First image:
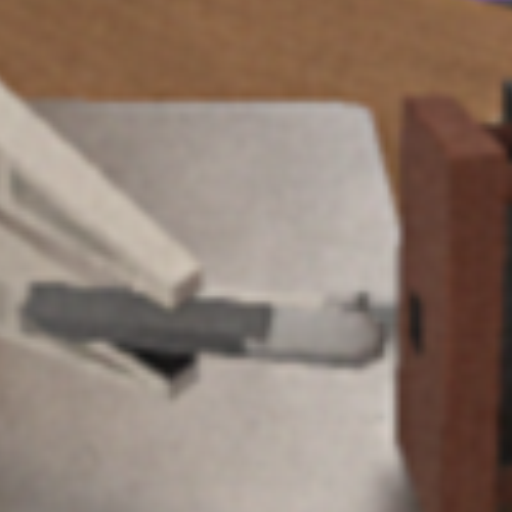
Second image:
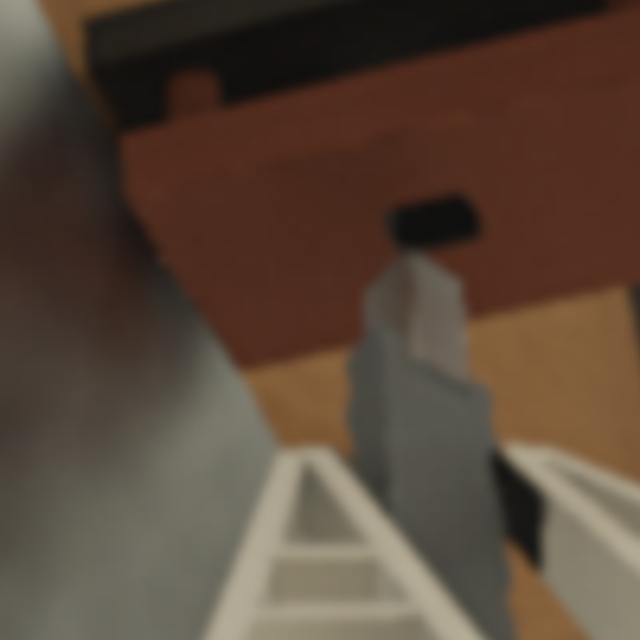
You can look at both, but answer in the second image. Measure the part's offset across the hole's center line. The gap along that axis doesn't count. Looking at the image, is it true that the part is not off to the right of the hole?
Yes

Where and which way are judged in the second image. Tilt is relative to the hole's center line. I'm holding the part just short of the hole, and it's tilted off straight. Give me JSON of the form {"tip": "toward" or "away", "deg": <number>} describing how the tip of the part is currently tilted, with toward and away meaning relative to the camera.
{"tip": "away", "deg": 22}

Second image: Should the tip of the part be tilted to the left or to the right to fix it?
The tip should be tilted to the left.

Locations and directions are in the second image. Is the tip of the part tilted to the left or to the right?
The tip is tilted to the right.

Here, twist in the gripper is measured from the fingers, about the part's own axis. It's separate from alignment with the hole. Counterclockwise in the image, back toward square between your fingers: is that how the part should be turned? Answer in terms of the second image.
Yes

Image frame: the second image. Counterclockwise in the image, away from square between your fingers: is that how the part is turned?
No
